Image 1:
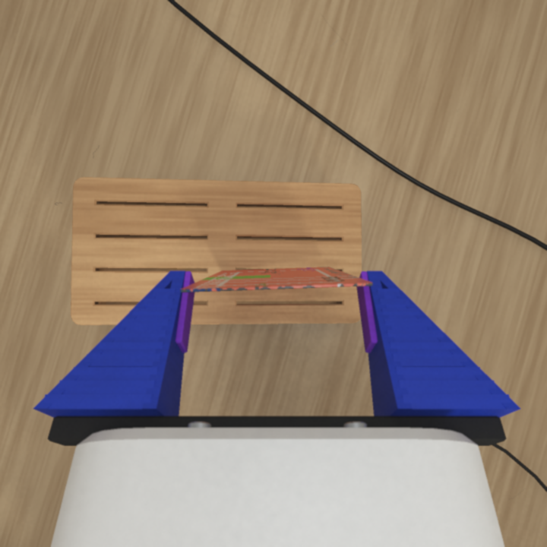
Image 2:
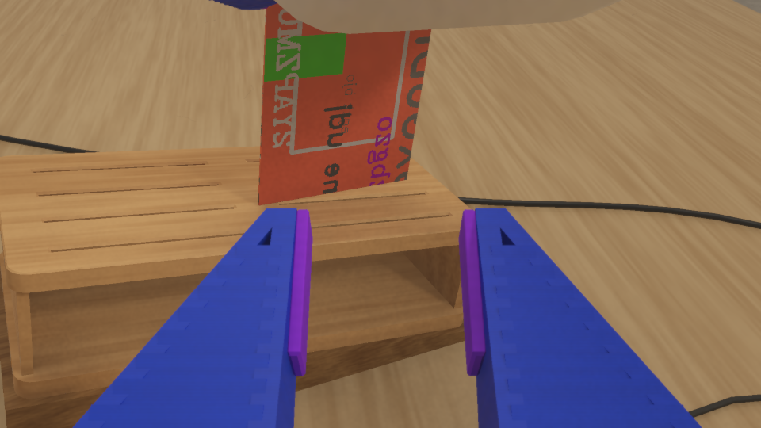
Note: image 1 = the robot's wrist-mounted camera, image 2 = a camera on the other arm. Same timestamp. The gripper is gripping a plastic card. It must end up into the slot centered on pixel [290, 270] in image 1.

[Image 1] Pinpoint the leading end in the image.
[275, 269]
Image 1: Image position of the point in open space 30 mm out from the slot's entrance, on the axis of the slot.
[298, 267]
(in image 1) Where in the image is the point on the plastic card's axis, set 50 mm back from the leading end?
[275, 277]
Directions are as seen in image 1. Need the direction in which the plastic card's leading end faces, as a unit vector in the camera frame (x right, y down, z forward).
[0.00, -0.07, 1.00]
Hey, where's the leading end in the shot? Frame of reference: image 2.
[335, 191]
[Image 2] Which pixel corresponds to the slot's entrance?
[356, 197]
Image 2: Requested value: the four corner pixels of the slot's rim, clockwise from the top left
[281, 201], [422, 191], [424, 193], [282, 203]
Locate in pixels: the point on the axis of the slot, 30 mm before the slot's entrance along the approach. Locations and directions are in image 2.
[369, 113]
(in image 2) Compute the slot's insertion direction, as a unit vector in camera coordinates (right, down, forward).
[-0.15, 0.88, 0.44]
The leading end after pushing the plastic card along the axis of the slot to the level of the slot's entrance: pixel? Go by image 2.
[334, 198]
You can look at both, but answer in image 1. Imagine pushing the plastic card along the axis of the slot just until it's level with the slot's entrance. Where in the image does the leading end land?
[275, 269]
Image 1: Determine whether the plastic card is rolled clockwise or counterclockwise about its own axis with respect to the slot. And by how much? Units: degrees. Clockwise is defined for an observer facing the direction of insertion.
Counterclockwise, 2°
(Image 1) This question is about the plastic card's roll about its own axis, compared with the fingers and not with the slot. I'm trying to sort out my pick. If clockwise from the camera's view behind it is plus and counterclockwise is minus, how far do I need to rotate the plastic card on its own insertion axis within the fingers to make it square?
2°
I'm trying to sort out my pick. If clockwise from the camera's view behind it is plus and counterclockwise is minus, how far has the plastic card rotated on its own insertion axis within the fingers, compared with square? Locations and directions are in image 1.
-2°
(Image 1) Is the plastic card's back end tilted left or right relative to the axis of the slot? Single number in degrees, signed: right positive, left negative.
-5
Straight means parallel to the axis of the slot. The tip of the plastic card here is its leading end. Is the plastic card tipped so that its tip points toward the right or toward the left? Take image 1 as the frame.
Its tip points toward the right.
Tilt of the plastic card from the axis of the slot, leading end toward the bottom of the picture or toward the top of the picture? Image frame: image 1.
Up
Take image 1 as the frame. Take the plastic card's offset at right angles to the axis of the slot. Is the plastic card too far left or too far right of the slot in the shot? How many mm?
Left, 7.8 mm
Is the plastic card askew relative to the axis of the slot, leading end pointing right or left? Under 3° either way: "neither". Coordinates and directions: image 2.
neither
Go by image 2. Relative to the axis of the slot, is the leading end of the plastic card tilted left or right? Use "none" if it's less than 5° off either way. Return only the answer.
none
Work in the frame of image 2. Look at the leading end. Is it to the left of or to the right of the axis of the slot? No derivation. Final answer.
Left
